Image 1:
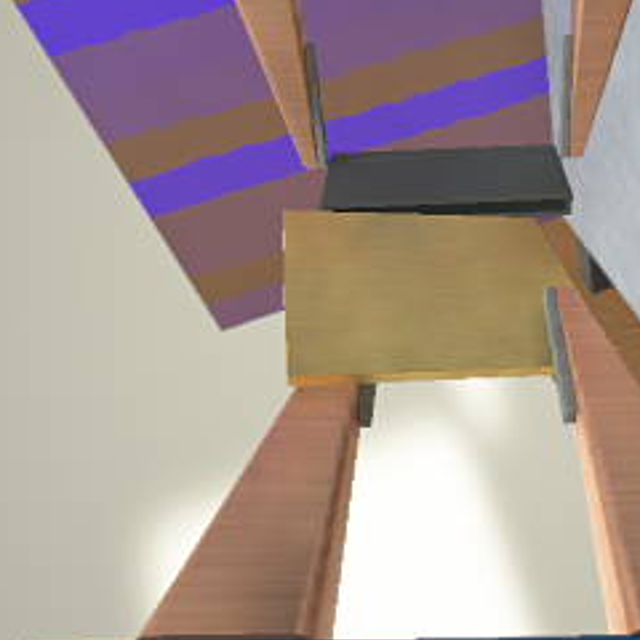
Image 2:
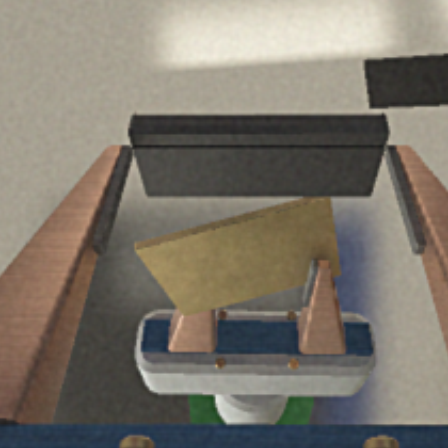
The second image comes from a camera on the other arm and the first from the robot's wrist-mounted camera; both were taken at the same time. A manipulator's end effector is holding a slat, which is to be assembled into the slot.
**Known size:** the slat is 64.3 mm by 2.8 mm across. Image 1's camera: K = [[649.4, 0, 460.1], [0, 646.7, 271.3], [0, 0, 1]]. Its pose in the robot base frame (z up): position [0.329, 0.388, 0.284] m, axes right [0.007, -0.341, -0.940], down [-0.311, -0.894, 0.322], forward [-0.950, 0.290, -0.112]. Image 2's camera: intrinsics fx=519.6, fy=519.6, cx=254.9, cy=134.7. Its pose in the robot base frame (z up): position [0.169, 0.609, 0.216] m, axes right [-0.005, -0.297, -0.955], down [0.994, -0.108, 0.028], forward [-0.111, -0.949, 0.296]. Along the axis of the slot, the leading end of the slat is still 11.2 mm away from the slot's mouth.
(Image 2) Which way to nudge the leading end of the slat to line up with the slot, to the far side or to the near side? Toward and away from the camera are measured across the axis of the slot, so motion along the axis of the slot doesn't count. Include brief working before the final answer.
Image 2: leading end at (231, 220), slot at (258, 187)
Image 1: leading end at (414, 218), slot at (447, 209)
Let g be the gap along the axis, d the offset away from image 2's camera, and s the offset to the right in image 2
s ≈ -8.8 mm
In image 2 it looks 10.4 mm out along the axis: 0.57 g - 0.82 d - 0.04 s = 10.4
In image 1 it looks 1.7 mm out along the axis: 0.53 g + 0.84 d + 0.06 s = 1.7
Solving: g = 11.2 mm, d = -4.4 mm
So: far side
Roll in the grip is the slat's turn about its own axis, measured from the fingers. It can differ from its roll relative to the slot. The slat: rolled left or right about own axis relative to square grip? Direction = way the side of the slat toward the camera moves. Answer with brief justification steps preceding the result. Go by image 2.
Across its leading end, its midline runs from (134, 246) to (329, 194)
Square in the fingers, that would run from (135, 229) to (333, 210)
So it's rolled about 11° right
So: right
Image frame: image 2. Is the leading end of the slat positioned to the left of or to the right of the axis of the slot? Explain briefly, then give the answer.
Leading end at (231, 220), slot at (258, 187)
Gap along the axis ≈ 11.2 mm
Pushed straight in, it lands at (230, 200)
Its miss has a component of 28.8 px left
Scale that way ≈ 3.29 px/mm
Offset = 28.8 / 3.29 = 8.8 mm
So: left
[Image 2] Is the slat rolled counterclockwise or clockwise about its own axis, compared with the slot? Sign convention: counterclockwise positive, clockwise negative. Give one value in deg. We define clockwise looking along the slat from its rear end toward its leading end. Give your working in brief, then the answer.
Across its leading end, its midline runs from (134, 246) to (329, 194)
Matched to the slot, that would run from (135, 229) to (333, 210)
So it's rolled about 11° clockwise
So: -11
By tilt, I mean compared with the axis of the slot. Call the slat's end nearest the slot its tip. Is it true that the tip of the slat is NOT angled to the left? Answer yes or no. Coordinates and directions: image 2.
no
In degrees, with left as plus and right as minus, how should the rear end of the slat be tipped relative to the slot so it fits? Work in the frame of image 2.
+10°
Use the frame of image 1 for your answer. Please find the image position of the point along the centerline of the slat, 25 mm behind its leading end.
(433, 277)
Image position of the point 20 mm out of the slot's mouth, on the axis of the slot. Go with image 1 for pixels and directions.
(449, 252)
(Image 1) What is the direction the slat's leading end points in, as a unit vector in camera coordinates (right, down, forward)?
[-0.22, -0.59, 0.78]
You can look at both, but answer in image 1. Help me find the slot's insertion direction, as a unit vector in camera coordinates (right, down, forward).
[-0.05, -0.61, 0.79]
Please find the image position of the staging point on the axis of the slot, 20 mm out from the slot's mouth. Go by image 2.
(258, 221)
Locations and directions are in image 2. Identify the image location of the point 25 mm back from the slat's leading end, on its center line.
(247, 257)
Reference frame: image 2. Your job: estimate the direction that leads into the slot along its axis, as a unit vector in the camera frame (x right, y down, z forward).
[-0.01, -0.65, -0.76]
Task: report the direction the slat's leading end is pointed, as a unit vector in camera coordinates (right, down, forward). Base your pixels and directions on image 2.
[-0.18, -0.64, -0.74]
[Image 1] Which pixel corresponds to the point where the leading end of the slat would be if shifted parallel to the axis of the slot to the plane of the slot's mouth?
(414, 195)
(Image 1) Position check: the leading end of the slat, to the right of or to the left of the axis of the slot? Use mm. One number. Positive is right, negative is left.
-8.7
